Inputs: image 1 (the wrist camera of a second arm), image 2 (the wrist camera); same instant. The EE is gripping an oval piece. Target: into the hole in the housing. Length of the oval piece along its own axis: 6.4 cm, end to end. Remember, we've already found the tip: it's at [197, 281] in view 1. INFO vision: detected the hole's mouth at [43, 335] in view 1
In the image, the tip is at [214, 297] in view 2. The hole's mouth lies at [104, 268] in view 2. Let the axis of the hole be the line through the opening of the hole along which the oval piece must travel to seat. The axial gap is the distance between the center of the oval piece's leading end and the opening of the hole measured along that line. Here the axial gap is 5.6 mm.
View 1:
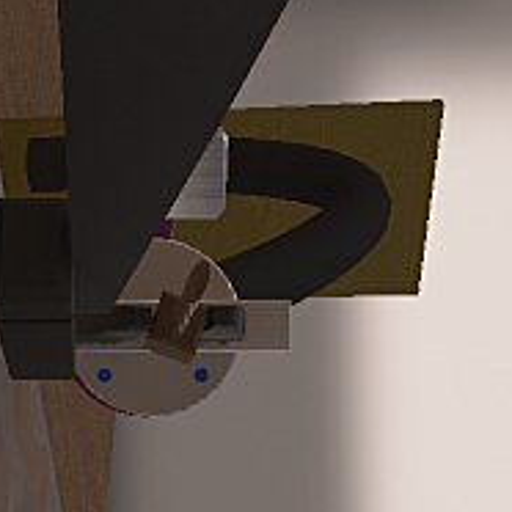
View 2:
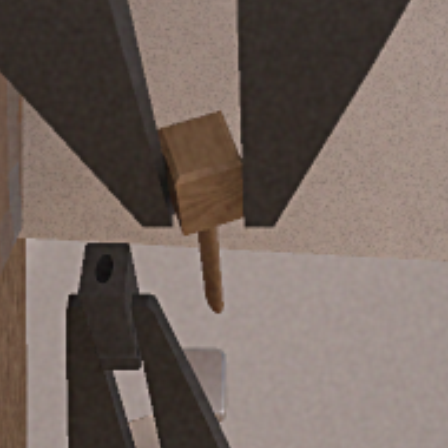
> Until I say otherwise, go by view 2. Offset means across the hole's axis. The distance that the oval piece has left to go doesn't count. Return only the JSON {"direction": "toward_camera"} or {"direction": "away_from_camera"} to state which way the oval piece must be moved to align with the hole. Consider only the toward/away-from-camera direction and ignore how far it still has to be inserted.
{"direction": "away_from_camera"}
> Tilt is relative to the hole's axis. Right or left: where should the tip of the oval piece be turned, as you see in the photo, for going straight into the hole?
left
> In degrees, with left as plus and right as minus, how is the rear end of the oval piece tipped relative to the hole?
+1.6°
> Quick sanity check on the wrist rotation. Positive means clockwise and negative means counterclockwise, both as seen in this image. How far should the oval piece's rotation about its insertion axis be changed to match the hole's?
19.9°
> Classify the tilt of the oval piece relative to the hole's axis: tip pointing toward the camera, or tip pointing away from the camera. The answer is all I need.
away
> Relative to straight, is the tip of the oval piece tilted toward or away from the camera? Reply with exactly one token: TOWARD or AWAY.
AWAY
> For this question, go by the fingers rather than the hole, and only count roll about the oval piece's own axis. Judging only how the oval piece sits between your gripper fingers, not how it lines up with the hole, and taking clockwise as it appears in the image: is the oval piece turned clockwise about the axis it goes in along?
No
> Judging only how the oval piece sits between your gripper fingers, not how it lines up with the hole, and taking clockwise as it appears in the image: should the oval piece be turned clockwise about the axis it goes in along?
Yes
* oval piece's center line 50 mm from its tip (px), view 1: [177, 325]
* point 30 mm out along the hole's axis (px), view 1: [50, 382]
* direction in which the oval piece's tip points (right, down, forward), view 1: [-0.01, -0.17, -0.99]
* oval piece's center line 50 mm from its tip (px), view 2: [202, 186]
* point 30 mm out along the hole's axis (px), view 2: [84, 189]
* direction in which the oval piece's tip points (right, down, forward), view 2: [0.02, 0.46, 0.89]
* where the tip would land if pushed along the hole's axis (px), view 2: [215, 310]
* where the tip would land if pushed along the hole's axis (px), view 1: [201, 269]
